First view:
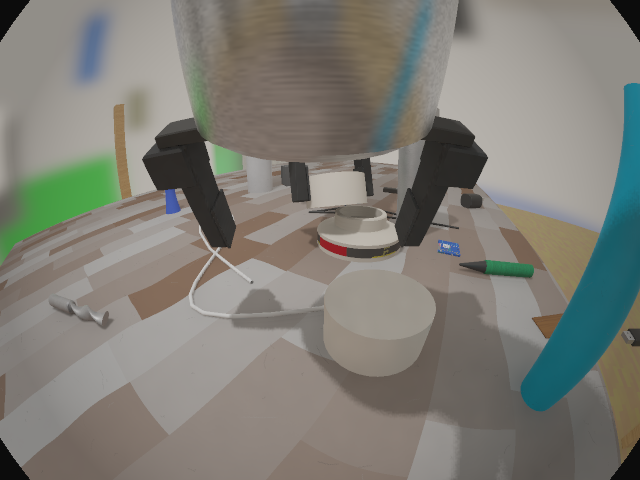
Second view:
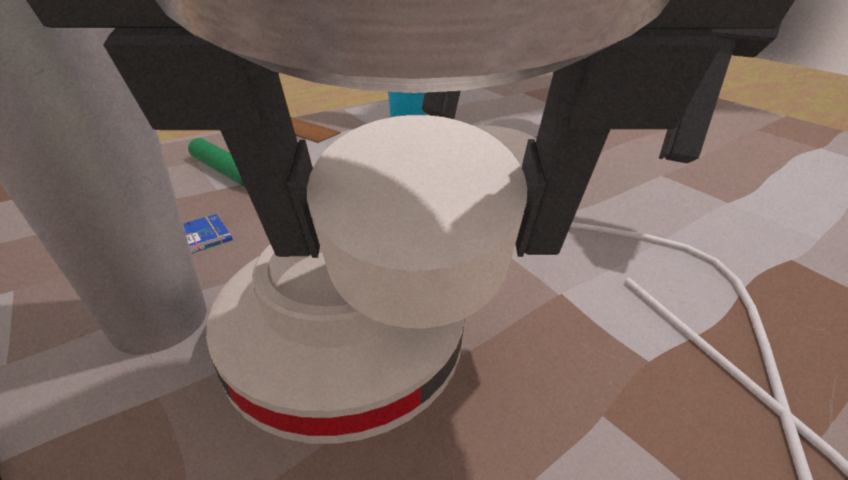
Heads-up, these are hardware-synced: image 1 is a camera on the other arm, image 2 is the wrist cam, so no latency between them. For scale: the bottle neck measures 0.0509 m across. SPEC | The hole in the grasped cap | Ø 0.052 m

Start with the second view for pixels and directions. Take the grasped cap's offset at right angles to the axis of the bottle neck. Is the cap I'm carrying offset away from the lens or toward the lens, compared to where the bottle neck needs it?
It's offset toward the lens.
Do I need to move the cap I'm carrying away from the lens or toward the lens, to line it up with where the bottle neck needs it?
I need to move it away from the lens.
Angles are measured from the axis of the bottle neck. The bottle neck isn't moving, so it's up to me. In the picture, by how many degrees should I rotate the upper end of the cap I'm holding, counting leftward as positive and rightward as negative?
-3°
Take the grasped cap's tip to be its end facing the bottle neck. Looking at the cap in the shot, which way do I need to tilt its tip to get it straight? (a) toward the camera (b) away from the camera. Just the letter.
a
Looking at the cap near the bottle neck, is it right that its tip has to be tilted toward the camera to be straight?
Yes
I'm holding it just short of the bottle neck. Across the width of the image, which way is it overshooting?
To the right.
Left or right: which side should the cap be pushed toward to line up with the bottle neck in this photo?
left
